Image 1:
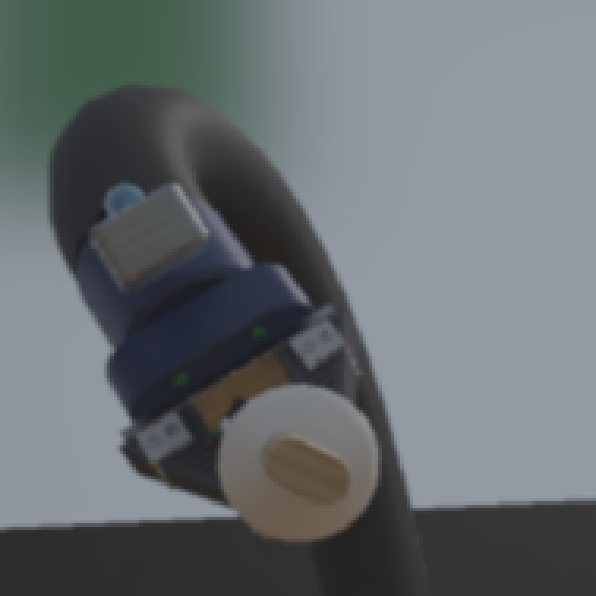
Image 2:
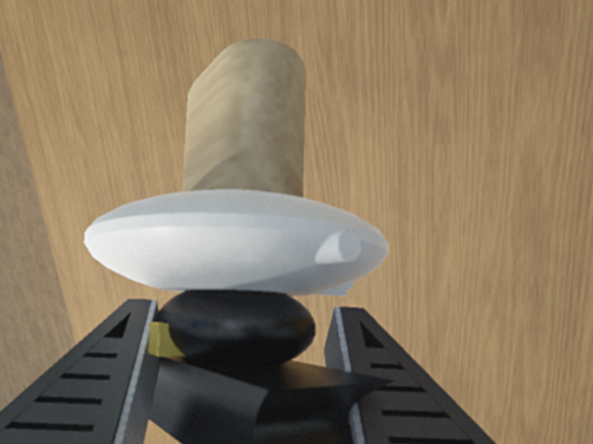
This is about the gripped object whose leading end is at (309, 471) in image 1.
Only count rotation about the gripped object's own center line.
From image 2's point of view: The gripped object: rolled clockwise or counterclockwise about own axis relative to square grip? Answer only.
clockwise
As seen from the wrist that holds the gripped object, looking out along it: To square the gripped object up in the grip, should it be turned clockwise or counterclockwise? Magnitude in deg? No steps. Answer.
31 degrees counterclockwise
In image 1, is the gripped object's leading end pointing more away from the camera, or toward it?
toward
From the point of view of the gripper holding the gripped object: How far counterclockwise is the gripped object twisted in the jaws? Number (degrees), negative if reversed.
-31
